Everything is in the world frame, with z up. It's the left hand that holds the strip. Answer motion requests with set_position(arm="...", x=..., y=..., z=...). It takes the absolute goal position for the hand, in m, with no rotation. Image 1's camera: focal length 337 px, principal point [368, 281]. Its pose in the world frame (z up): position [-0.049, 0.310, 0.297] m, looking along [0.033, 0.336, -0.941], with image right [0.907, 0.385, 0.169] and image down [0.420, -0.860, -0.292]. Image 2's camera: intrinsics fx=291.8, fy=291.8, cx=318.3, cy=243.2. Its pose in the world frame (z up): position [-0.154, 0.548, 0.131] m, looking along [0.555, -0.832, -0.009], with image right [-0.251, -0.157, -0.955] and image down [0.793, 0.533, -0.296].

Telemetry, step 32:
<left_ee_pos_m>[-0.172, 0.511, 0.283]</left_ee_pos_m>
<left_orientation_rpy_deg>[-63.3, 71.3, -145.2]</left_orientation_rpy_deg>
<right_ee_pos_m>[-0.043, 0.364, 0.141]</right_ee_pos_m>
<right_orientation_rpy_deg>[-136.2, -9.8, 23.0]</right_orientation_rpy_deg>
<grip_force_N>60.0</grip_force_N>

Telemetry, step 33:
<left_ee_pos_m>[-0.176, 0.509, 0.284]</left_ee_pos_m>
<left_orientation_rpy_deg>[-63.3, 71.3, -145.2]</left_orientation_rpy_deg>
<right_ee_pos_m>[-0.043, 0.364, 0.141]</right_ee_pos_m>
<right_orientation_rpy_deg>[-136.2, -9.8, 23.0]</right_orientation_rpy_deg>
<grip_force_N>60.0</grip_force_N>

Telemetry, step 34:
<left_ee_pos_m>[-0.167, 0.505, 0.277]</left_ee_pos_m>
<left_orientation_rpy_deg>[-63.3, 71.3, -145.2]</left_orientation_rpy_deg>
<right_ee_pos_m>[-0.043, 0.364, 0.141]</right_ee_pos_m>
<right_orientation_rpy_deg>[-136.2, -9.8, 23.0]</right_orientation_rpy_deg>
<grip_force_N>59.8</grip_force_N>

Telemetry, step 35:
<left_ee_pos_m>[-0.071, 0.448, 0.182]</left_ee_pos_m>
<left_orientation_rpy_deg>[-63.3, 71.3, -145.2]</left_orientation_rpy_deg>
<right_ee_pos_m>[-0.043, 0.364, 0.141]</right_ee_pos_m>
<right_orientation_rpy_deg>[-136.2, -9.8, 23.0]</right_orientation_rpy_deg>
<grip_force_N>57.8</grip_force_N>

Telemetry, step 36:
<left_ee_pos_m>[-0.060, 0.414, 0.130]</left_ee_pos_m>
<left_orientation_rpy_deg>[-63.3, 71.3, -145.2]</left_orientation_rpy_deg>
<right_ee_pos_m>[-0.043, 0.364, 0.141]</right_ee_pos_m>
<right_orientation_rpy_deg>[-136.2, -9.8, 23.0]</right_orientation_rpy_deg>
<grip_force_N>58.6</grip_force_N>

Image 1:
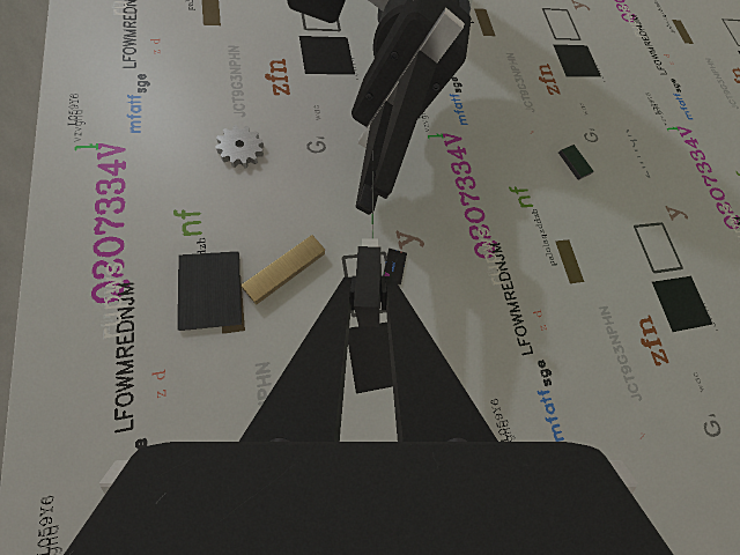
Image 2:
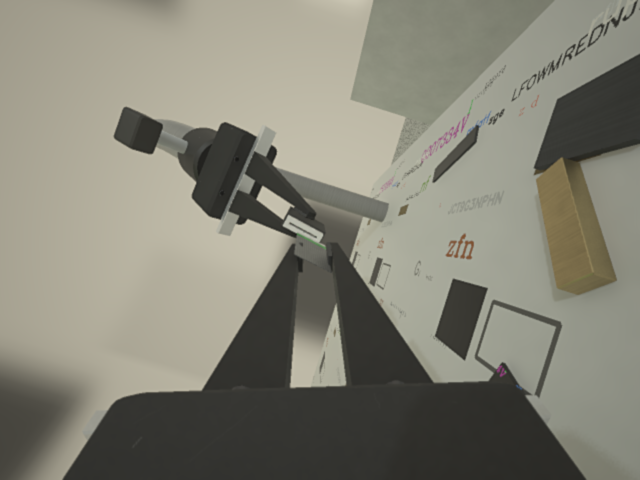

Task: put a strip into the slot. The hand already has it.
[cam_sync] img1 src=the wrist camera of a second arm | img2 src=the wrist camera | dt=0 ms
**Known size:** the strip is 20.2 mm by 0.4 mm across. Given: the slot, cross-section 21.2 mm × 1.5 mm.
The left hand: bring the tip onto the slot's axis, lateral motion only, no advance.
set_position(arm="left", x=-0.061, y=0.414, z=0.136)
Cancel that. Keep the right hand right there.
set_position(arm="right", x=-0.043, y=0.364, z=0.141)
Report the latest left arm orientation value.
[-63.3, 71.3, -145.2]
